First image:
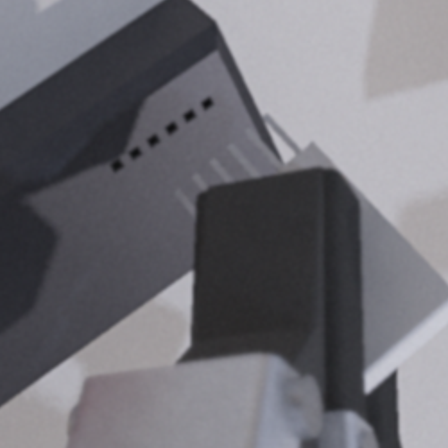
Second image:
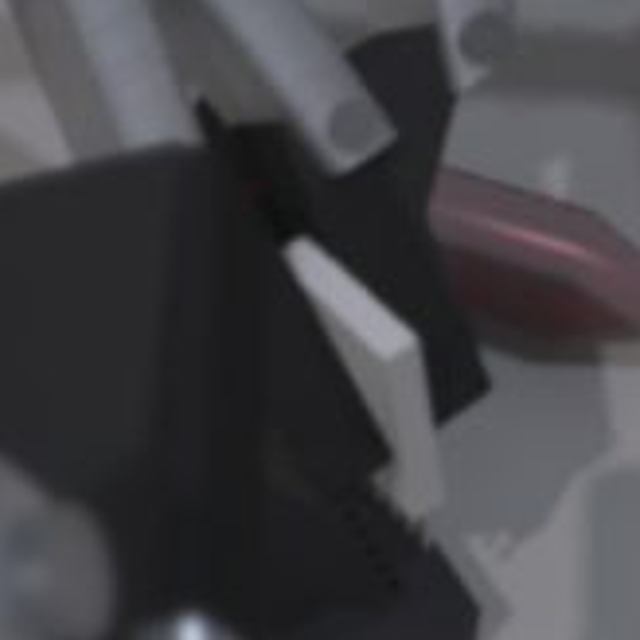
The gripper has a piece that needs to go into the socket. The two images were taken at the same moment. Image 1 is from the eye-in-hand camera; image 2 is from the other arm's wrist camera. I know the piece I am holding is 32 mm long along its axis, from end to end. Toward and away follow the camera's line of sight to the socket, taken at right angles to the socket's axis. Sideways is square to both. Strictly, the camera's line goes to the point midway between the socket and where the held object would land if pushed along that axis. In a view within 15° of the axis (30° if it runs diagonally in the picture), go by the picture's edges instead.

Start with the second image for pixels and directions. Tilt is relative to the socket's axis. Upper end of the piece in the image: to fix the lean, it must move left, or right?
right
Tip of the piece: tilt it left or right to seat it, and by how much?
Left by 10°
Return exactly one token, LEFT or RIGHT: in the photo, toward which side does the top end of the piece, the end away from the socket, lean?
LEFT
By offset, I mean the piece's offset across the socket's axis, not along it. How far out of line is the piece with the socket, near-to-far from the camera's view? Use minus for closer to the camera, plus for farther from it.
-2.7 mm
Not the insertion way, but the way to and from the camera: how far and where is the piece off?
2.7 mm too close to the camera
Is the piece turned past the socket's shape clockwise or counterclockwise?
counterclockwise
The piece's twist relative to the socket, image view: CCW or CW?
CCW
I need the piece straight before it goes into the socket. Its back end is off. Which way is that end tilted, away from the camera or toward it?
Toward the camera.
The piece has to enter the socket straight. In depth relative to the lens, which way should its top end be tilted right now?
Away from the lens
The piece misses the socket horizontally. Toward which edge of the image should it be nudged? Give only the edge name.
left
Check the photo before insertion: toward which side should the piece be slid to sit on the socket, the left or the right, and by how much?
The left, 1.9 mm
